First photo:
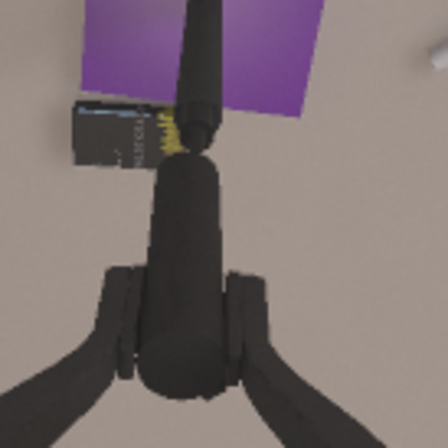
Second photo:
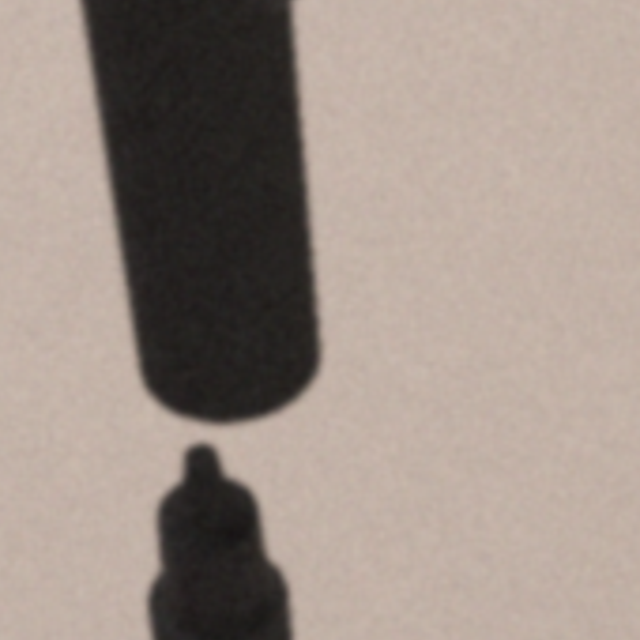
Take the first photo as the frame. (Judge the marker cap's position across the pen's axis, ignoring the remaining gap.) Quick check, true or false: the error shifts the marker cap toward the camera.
False

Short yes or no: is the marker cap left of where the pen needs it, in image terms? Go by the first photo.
Yes
